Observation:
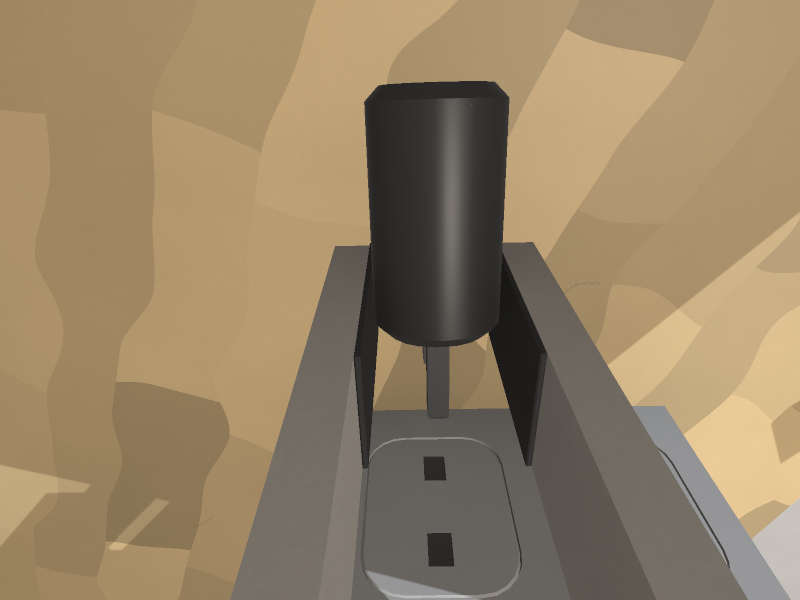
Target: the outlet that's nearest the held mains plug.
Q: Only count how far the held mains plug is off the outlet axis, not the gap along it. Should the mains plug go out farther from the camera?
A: No

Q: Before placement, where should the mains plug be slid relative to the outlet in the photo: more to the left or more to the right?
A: It should be slid more to the right.

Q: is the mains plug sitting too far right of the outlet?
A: no

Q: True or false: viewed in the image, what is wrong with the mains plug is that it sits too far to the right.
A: False

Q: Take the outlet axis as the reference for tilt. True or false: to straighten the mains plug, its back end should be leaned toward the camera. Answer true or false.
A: true

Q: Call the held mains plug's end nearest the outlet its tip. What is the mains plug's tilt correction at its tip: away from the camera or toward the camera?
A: The tip needs 10° away from the camera.

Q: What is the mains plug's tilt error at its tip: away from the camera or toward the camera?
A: The tip is off by 10° toward the camera.
